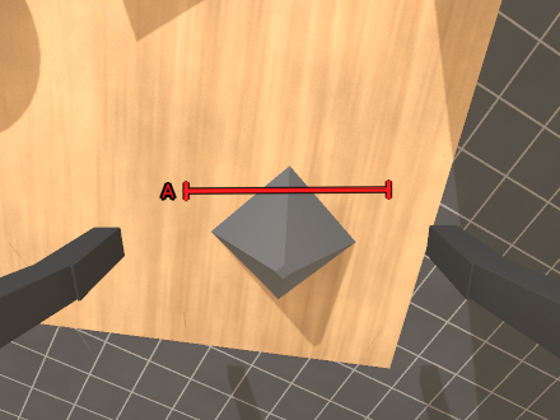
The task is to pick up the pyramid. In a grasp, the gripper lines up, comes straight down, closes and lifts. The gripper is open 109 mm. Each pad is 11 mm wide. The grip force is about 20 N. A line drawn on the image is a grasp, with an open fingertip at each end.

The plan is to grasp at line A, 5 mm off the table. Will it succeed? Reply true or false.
false
